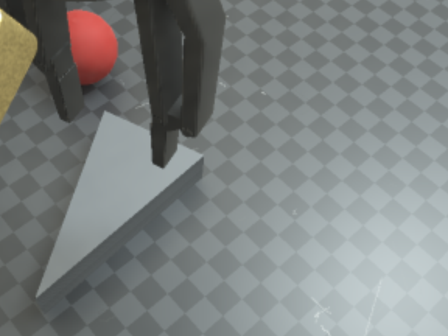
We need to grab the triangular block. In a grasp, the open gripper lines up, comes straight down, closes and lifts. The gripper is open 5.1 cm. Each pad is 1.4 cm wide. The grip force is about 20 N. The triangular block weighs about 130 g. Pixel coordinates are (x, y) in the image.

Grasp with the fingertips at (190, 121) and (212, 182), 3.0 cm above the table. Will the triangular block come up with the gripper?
No
